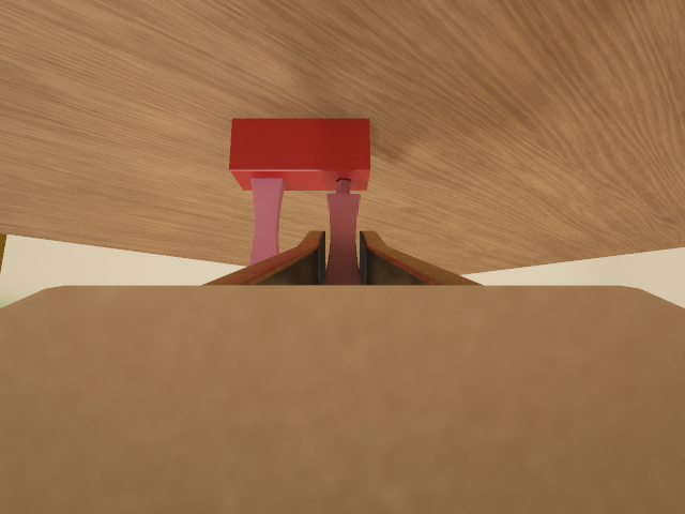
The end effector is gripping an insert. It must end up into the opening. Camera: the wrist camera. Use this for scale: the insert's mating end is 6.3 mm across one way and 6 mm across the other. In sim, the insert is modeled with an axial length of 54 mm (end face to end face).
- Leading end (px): (343, 183)
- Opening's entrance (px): (343, 181)
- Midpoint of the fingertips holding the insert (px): (342, 257)
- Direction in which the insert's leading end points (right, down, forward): [0.01, -0.83, 0.55]
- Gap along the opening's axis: 0.13 cm
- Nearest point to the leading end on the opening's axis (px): (343, 183)
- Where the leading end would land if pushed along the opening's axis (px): (343, 181)
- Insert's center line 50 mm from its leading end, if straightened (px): (343, 295)
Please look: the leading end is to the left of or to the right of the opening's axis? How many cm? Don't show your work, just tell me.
0.00 cm
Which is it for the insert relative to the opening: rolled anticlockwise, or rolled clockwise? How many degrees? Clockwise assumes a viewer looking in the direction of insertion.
Can't tell exactly from this view: probably between 19 degrees clockwise and 17 degrees anticlockwise. I'd look again from closer, or from another side.
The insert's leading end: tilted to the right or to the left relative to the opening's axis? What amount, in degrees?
Right, 1 degree
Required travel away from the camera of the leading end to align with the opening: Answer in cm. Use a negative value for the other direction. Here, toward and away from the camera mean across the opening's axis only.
0.00
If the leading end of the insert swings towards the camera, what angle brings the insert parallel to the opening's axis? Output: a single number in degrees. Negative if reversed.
22
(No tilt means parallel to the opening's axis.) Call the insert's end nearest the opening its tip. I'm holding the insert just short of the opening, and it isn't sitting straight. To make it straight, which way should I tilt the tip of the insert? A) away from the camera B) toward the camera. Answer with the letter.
B
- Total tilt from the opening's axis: 22 degrees
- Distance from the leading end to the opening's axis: 0.00 cm
